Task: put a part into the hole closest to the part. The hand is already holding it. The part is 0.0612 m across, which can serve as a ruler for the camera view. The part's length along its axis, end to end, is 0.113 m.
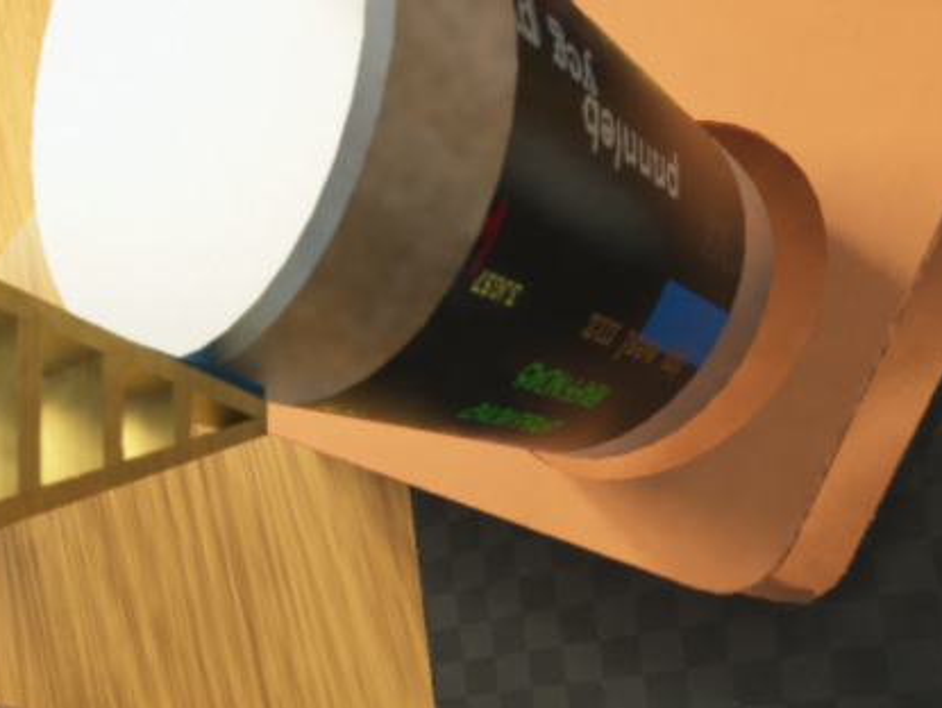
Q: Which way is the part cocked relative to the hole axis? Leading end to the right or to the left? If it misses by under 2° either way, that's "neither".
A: neither

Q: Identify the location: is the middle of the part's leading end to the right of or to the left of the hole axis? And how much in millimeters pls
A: 2 mm left

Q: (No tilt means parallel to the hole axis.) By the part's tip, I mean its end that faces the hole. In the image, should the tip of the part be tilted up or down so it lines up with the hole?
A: down
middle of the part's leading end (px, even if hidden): (611, 305)
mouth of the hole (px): (633, 307)
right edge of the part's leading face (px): (764, 263)
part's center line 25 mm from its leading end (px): (552, 276)
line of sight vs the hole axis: 29°
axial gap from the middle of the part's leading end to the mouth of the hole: 5 mm
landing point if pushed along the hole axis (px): (622, 312)
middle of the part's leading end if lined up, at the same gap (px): (623, 300)
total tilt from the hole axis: 4°
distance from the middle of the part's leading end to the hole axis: 2 mm
